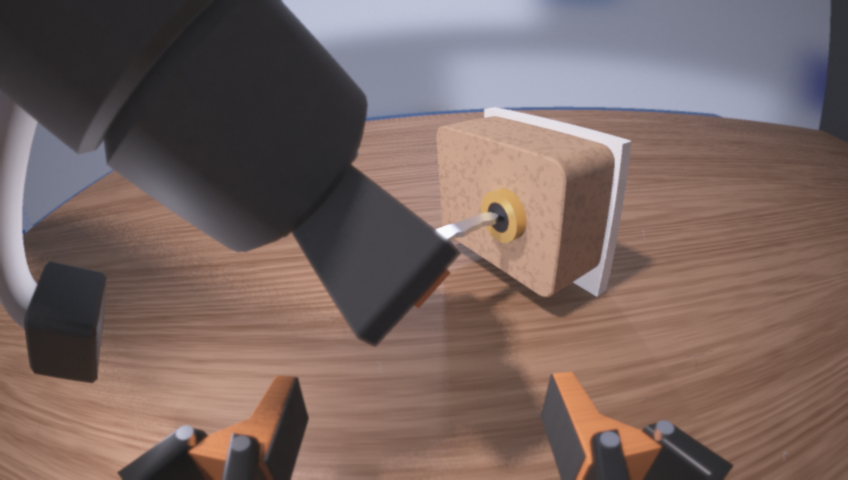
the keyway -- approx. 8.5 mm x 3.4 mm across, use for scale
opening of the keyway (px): (498, 217)
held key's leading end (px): (496, 216)
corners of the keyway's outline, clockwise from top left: (491, 210), (504, 217), (504, 224), (491, 217)
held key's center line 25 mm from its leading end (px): (449, 234)
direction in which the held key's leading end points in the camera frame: [0.84, -0.31, 0.44]
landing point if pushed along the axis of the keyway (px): (496, 216)
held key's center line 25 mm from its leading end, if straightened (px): (449, 235)

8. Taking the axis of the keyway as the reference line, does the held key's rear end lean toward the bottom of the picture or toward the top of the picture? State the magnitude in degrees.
up, 0.8°

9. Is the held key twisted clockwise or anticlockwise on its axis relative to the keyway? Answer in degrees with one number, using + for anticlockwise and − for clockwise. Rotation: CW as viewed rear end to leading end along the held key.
-4.6

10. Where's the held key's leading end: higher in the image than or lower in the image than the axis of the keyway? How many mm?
higher, 0.6 mm

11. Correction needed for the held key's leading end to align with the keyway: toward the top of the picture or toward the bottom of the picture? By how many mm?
down, 0.6 mm

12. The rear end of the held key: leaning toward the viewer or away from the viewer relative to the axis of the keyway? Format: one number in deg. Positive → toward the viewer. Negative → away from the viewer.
+0.6
